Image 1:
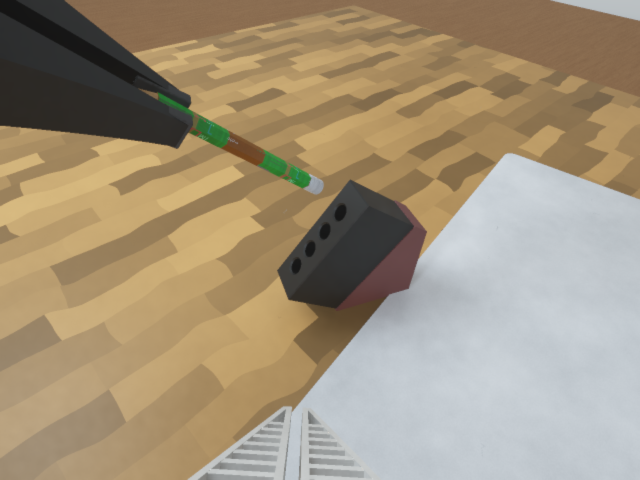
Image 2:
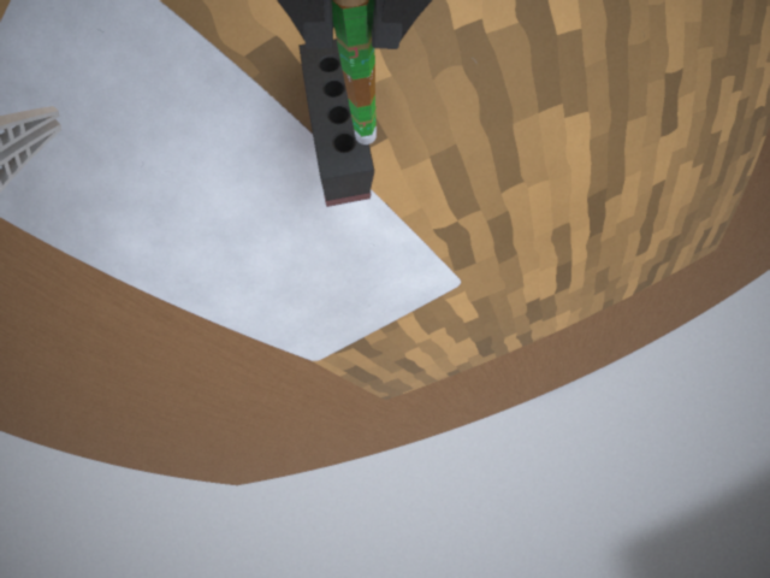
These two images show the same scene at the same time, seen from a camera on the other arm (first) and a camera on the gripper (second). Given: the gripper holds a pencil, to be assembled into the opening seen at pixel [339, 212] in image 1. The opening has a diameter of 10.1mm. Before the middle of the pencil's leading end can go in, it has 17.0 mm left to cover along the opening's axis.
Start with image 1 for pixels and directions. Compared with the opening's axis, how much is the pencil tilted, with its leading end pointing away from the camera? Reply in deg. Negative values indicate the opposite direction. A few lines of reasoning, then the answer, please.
If it were straight, the pencil would be seen about 53° from end-on
It's seen about 47° from end-on
Its tail end leans 53 - 47 = 6° nearer to the camera, so its leading end points further from the camera
So: 6
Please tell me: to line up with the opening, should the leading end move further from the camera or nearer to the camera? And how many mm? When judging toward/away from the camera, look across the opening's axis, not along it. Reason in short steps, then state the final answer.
Image 1: leading end at [318, 187], opening at [339, 212]
Image 2: leading end at [365, 135], opening at [344, 141]
Let g be the gap along the axis, d the offset away from image 1's camera, and s the offset downward in image 1
s ≈ -8.6 mm
In image 1 it looks 16.6 mm out along the axis: 0.76 g + 0.65 d + 0.02 s = 16.6
In image 2 it looks 9.6 mm across the axis (right is positive): 0.84 d - 0.54 s = 9.6
Solving: g = 17.0 mm, d = 5.9 mm
So: nearer, 5.9 mm
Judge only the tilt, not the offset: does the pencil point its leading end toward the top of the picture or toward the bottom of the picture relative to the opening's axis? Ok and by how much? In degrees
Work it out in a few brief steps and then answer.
Leading end at [318, 187]
50 mm back along its center line: [252, 153]
If it were straight, that would be at [245, 155]
The difference has a component of 3.9 px toward the top of the picture
At about 2.04 px/mm, that's 3.9 / 2.04 = 1.9 mm
Its tail end leans asin(1.9 / 50) = 2° that way, so its leading end points toward the bottom of the picture
So: down, 2 degrees
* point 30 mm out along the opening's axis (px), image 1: [301, 196]
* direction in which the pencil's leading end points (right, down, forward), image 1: [0.65, 0.24, 0.73]
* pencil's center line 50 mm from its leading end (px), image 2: [361, 90]
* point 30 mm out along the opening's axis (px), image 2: [343, 115]
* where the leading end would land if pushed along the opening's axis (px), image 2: [364, 148]
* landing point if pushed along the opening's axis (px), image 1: [339, 196]
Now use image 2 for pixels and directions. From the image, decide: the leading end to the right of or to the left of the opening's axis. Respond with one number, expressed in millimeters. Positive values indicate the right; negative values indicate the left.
9.9
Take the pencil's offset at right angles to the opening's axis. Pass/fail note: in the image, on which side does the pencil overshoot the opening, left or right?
Right
